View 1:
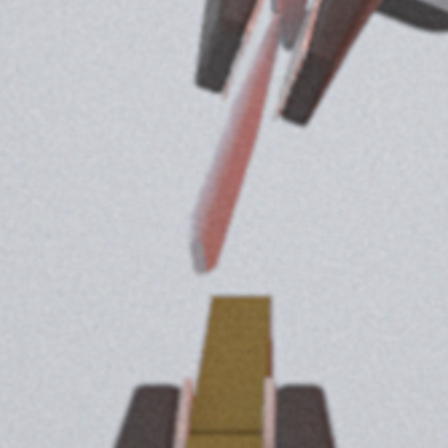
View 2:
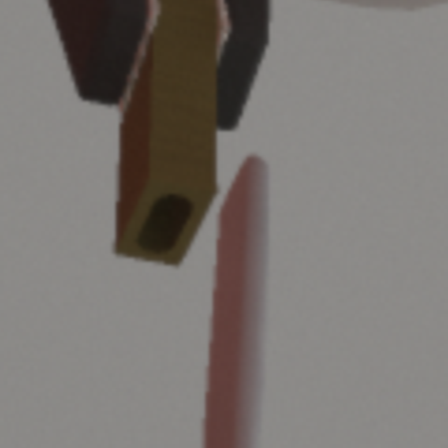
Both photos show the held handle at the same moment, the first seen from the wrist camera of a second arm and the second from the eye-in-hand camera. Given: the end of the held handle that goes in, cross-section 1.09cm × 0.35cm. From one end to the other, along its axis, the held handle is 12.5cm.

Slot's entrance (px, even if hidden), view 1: (242, 344)
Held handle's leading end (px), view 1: (198, 258)
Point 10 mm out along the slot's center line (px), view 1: (246, 313)
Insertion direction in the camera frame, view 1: [0.00, 0.27, -0.96]
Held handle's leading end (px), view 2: (245, 174)
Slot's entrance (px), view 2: (164, 224)
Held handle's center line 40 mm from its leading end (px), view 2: (234, 391)
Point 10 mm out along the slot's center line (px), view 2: (163, 285)
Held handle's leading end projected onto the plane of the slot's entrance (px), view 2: (245, 169)
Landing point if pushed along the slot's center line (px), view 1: (197, 260)
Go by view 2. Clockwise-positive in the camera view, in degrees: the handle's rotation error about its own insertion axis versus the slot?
5°
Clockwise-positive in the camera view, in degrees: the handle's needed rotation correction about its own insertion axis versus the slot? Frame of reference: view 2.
-5°
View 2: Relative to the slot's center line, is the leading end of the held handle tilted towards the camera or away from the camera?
Away
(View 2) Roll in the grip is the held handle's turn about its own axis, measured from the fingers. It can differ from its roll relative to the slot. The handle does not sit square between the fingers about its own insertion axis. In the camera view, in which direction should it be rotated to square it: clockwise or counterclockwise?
Counterclockwise
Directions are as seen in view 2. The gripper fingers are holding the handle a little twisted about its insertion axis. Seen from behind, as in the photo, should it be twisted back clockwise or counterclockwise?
Counterclockwise
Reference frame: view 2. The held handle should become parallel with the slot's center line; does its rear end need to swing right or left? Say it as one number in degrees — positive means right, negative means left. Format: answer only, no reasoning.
3
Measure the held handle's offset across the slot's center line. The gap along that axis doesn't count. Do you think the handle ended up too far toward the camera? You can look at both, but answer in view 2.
Yes
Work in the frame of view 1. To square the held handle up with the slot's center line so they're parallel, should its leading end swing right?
Yes
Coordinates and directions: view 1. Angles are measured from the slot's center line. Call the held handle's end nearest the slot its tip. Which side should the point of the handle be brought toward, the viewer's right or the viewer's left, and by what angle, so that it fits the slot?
The viewer's right, 5°
